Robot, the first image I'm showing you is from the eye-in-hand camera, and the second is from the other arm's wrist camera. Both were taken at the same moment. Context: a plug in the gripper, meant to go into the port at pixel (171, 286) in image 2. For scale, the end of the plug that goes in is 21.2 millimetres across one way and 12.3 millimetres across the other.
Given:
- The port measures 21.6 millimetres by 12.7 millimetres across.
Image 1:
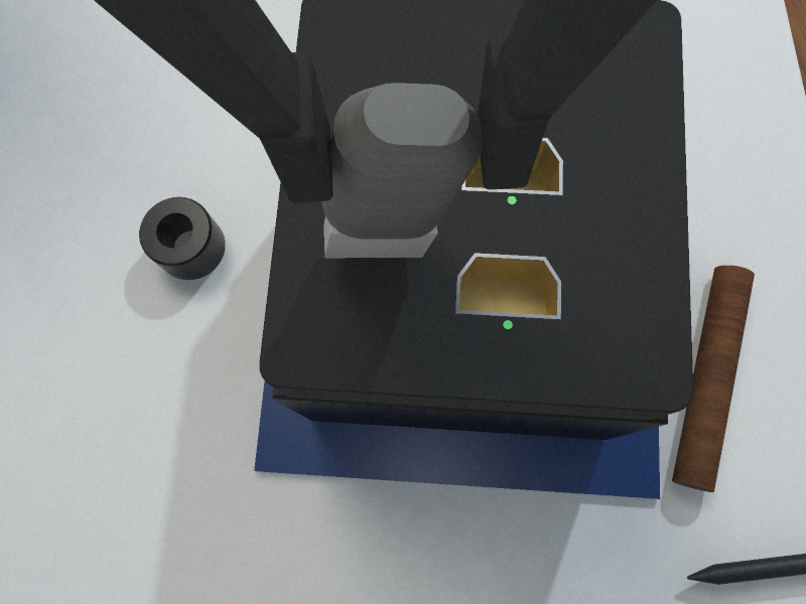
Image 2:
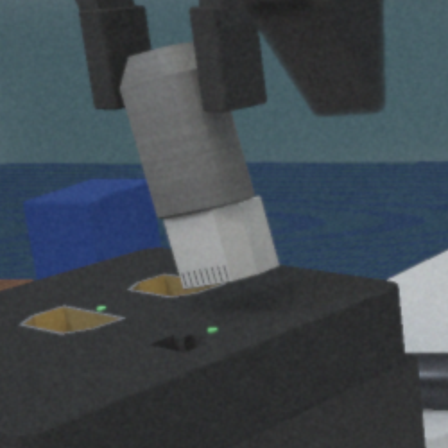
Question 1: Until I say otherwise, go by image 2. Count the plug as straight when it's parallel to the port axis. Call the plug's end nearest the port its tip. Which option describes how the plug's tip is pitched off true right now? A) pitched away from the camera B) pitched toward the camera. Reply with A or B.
B
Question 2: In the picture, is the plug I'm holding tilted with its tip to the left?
No
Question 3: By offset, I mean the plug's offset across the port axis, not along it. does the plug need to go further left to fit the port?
yes
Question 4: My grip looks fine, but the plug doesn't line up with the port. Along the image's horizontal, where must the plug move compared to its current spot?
To the left of it.
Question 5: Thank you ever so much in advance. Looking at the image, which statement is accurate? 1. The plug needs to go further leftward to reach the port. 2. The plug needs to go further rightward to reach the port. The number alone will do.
1
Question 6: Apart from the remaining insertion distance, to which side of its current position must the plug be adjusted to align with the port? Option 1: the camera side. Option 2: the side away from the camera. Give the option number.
2
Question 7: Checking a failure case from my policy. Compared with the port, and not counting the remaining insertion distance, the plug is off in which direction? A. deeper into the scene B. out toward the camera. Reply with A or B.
B
